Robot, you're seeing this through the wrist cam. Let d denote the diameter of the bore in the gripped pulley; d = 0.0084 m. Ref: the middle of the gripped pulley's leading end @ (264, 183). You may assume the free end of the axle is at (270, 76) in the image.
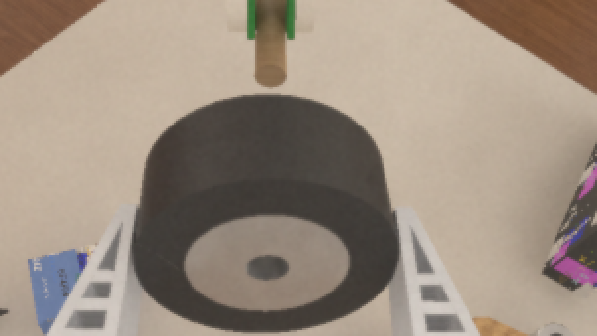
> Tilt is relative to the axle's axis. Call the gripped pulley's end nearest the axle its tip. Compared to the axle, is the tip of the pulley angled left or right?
Left.
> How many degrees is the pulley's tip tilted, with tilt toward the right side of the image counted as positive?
-2°
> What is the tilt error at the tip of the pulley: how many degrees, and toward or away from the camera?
8° away from the camera
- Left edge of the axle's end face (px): (254, 76)
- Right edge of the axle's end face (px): (286, 76)
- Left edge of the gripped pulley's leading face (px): (145, 185)
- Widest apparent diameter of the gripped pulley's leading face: 239 px
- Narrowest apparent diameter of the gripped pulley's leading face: 161 px
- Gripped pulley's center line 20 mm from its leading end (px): (267, 260)
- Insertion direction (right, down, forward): [0.01, -0.85, 0.52]
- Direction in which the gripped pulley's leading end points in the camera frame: [-0.03, -0.77, 0.64]
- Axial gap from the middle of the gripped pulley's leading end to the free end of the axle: 30 mm
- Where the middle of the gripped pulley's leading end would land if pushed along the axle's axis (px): (265, 78)
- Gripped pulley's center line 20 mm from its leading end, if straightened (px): (263, 267)
